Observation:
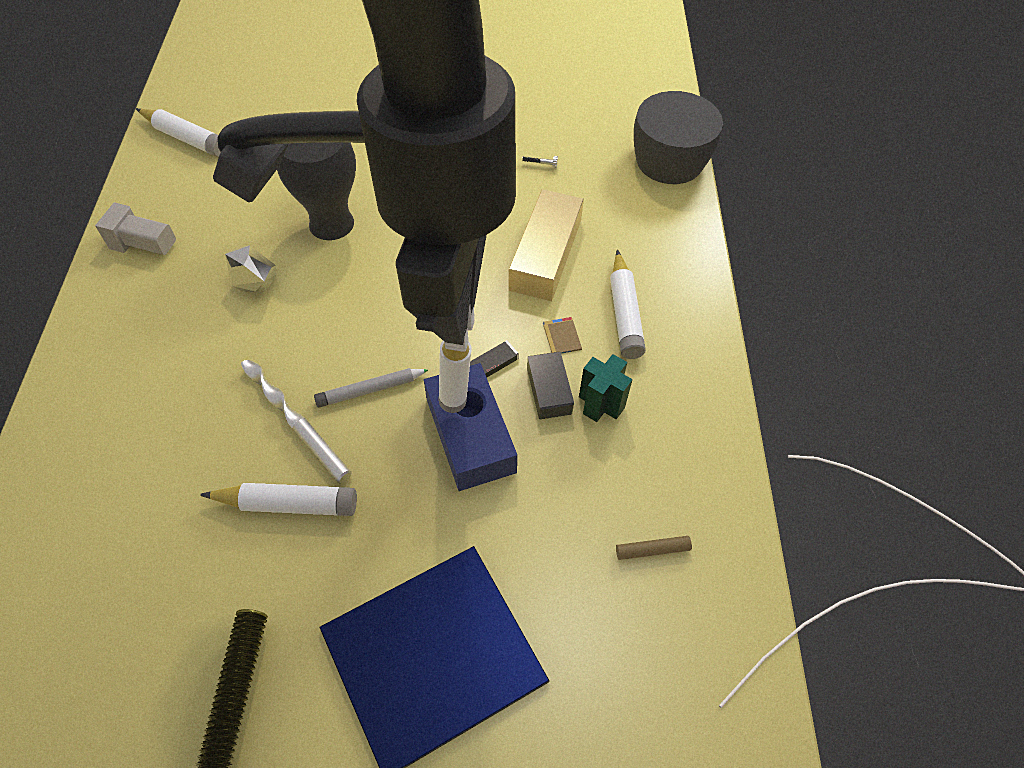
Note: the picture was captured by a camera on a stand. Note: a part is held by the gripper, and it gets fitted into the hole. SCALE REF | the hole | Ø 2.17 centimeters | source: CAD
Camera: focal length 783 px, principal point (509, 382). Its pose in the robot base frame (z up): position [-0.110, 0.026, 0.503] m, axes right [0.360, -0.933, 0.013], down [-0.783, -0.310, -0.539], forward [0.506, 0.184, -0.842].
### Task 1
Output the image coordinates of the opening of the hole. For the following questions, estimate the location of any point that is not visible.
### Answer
(468, 402)

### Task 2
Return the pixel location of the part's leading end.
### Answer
(452, 400)

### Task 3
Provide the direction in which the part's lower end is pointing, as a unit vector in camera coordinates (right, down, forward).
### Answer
[-0.09, 0.43, 0.90]

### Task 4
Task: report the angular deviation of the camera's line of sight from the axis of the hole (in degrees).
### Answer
31°

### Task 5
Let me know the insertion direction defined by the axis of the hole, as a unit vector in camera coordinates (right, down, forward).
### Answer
[-0.01, 0.54, 0.84]

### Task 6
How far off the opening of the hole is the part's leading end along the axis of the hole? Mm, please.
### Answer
14 mm

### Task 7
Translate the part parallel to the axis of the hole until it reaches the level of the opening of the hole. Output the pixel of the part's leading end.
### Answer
(453, 411)

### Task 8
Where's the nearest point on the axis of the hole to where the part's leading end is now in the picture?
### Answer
(467, 391)

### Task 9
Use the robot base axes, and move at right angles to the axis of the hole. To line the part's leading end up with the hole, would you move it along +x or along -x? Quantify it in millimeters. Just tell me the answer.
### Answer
+x, 10 mm

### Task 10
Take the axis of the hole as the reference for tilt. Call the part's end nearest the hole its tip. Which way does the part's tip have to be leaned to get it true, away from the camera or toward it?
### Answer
Toward

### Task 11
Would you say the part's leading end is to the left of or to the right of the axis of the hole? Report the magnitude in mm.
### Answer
left, 11 mm

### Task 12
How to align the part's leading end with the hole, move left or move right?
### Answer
right

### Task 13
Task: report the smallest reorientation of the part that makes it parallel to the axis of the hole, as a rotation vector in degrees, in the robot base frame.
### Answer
[-7, 5, 0]

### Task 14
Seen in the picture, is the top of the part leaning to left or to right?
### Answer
right

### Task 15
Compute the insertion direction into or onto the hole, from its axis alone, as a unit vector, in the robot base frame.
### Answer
[0.00, 0.00, -1.00]

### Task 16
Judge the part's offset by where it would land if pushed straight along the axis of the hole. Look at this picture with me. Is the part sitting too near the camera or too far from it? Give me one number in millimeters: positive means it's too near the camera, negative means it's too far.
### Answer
+6 mm
